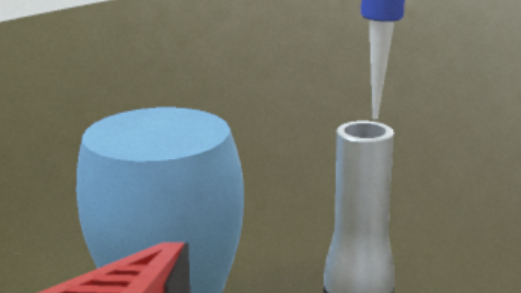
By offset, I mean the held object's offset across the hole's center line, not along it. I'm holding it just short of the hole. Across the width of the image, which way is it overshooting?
To the right.
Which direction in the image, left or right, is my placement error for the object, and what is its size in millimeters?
Right, 3.4 mm
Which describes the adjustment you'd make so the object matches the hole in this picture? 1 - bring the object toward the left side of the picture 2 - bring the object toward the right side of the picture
1
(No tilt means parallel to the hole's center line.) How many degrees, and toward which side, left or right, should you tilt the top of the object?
2 degrees, left
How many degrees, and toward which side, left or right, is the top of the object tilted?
2 degrees, right
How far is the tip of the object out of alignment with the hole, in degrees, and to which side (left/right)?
2 degrees, left
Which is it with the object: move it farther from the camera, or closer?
Move it closer to the camera, 2.4 mm.
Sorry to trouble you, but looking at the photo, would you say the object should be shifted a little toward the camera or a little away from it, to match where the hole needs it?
toward
